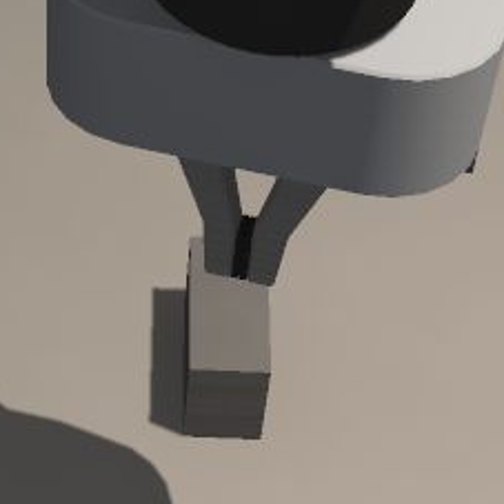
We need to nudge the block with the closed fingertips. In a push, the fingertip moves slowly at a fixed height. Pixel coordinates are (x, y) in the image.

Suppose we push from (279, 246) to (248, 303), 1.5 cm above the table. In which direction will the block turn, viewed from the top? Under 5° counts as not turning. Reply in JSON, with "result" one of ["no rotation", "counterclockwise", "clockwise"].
{"result": "no rotation"}
